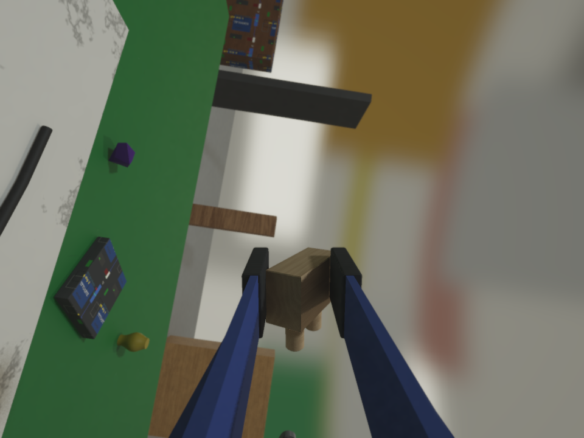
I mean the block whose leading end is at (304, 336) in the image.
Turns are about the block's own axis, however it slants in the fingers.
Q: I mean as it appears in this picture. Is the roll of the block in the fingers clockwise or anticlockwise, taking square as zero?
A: Clockwise
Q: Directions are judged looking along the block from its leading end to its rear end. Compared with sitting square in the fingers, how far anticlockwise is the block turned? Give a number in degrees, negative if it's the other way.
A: 29
